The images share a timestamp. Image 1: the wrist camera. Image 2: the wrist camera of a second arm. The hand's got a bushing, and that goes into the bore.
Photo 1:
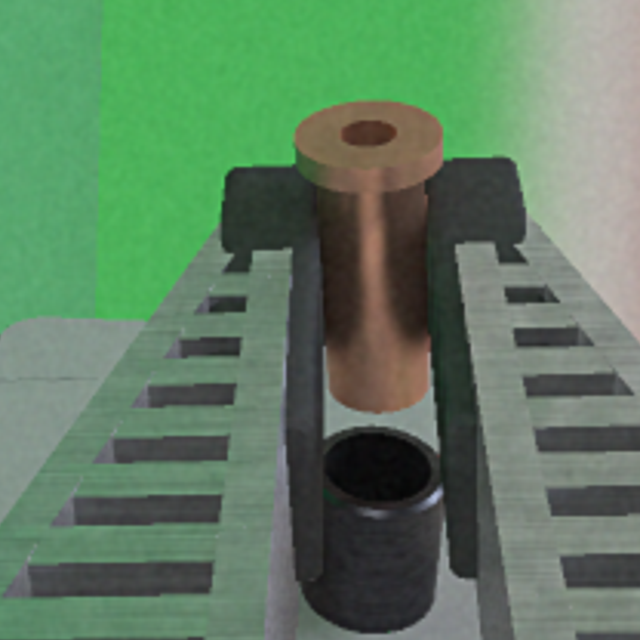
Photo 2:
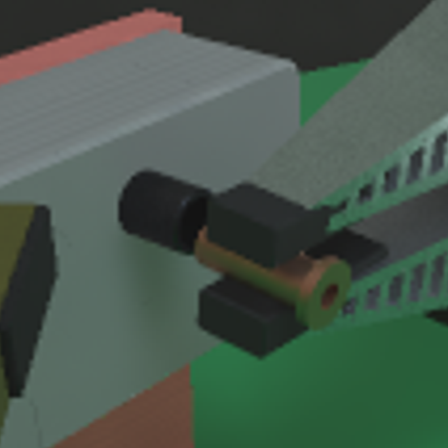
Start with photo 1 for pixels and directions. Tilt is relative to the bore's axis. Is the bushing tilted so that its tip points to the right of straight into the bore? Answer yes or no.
yes

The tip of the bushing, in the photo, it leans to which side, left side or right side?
right

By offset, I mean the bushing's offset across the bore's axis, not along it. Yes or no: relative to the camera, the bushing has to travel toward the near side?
Yes

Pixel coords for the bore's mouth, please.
[377, 466]

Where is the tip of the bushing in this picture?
[378, 382]

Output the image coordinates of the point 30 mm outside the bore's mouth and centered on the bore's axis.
[404, 139]

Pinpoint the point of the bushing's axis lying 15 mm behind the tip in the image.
[372, 224]

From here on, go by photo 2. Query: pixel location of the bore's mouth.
[198, 222]

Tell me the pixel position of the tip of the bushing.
[212, 240]

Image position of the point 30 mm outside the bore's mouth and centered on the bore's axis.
[350, 275]

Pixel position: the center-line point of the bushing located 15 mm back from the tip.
[287, 276]

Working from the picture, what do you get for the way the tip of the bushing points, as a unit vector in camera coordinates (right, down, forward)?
[-0.81, -0.29, 0.51]

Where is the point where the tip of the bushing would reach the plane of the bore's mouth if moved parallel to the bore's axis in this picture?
[184, 230]

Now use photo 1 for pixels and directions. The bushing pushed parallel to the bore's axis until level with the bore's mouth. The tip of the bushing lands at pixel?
[373, 439]
